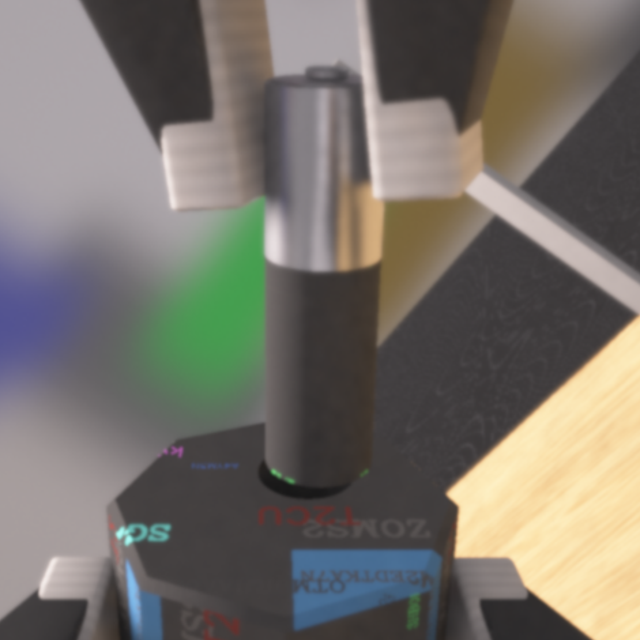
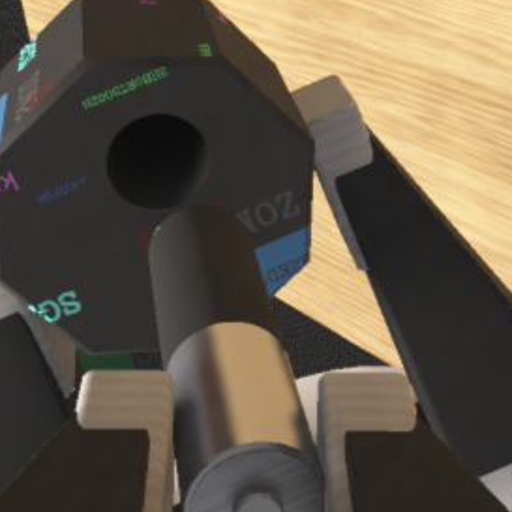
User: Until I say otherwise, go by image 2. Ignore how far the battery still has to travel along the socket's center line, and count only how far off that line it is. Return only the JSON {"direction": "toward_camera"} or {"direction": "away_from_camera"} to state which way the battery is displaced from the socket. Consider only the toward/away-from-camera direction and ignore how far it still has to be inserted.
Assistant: {"direction": "away_from_camera"}

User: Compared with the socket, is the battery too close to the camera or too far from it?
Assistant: Too far

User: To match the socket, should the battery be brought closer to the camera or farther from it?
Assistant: Closer

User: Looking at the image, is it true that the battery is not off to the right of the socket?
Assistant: No
